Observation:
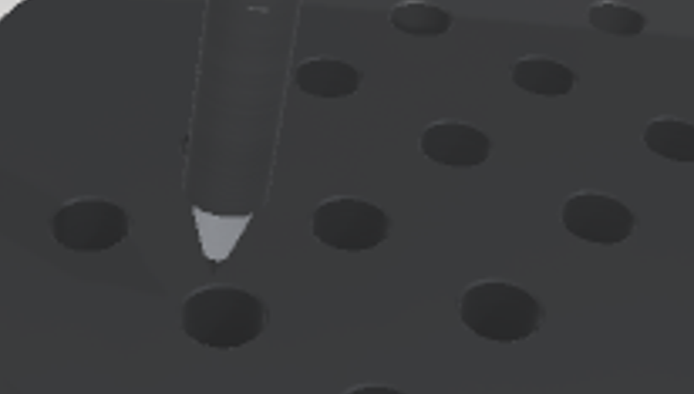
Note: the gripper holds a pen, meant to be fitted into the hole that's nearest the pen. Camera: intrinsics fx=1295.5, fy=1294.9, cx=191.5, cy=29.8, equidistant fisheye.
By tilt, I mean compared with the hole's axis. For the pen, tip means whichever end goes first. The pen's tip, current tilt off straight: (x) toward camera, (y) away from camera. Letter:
x
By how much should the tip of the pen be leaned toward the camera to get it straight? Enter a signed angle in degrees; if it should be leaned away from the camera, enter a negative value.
-3°
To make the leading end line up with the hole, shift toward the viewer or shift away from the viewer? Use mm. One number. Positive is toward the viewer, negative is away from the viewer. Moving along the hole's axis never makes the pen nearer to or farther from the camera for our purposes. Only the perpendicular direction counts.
-0.2
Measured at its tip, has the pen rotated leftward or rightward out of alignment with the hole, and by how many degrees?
Leftward, 6°
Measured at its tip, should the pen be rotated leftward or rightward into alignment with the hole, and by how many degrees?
Rightward, 6°
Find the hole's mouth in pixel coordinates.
(222, 314)
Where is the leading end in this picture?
(213, 271)
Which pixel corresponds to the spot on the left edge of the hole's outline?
(179, 313)
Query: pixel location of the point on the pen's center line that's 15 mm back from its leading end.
(231, 151)
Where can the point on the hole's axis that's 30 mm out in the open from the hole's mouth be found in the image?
(227, 79)
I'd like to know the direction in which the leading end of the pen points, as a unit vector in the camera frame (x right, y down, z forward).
[-0.11, 0.87, 0.48]
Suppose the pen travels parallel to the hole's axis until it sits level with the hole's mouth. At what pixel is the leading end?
(212, 315)
